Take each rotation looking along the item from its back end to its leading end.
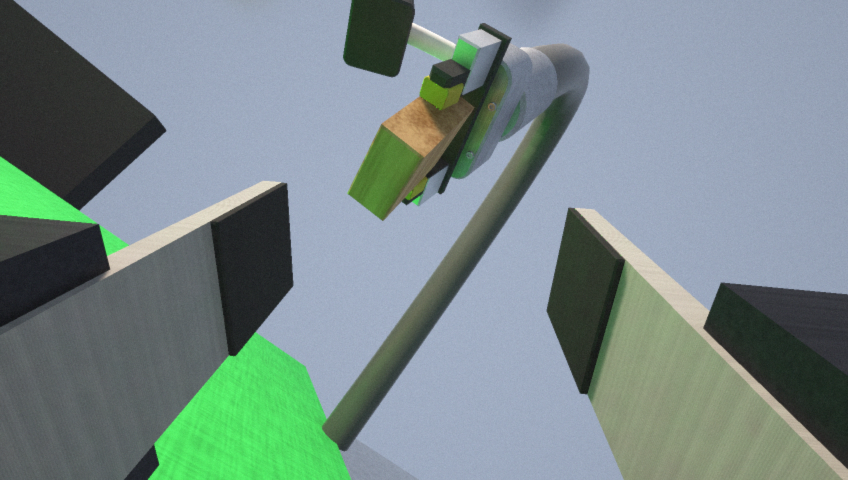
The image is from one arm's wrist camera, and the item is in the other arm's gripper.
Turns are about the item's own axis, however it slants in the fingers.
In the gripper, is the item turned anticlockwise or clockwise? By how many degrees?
anticlockwise, 11 degrees
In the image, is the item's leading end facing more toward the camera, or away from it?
toward
